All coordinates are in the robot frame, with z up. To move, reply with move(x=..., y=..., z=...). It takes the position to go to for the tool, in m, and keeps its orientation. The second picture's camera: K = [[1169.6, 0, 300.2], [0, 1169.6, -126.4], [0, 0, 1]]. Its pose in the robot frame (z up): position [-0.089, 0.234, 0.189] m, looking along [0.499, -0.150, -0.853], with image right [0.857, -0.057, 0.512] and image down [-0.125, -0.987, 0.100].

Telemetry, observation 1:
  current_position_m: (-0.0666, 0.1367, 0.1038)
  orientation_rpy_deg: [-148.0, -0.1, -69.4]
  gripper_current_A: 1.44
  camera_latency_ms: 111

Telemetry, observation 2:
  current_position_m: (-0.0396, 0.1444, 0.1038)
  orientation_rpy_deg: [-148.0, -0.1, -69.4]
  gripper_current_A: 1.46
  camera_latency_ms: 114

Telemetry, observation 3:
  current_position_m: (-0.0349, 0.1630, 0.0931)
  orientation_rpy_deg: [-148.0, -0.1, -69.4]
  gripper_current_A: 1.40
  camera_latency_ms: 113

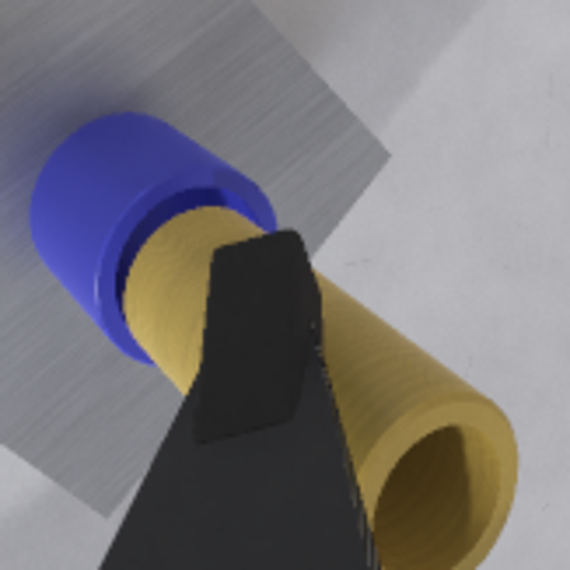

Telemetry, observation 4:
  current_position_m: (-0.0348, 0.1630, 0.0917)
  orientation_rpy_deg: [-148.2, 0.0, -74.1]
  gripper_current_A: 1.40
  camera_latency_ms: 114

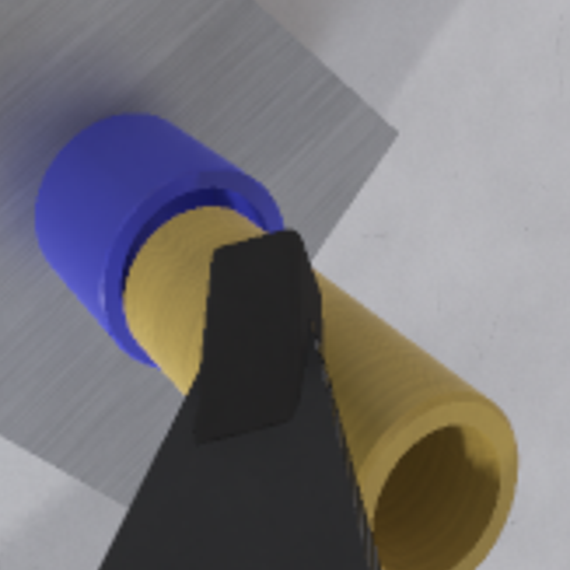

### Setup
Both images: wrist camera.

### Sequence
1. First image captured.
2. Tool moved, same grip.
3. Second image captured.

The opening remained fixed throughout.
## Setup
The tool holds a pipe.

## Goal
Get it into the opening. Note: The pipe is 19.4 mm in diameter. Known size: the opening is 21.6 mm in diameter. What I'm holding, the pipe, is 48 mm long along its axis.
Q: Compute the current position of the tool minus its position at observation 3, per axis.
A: (0.0001, 0.0000, -0.0014)

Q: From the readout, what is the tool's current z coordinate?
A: 0.0917 m
